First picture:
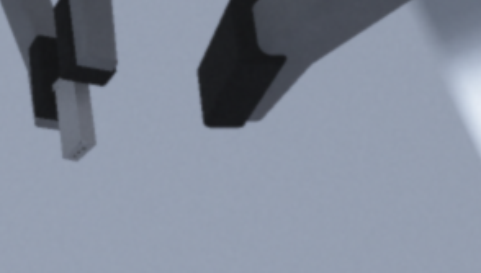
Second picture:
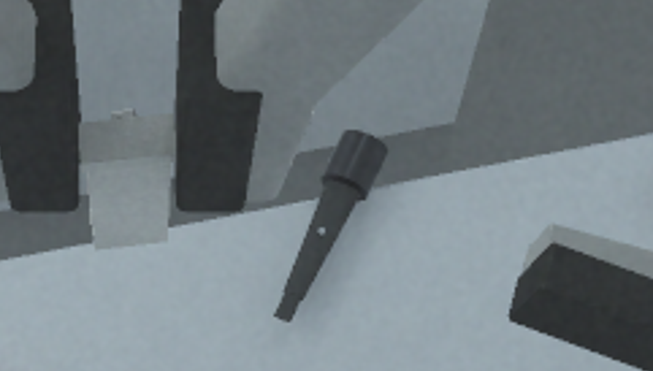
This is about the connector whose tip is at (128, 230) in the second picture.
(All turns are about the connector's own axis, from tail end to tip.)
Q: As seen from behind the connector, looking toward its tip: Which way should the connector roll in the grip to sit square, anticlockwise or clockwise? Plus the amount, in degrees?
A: clockwise, 7°
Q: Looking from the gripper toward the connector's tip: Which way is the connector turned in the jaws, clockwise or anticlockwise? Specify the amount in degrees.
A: anticlockwise, 7°
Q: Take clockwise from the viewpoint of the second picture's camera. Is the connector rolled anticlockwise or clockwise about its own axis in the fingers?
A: anticlockwise
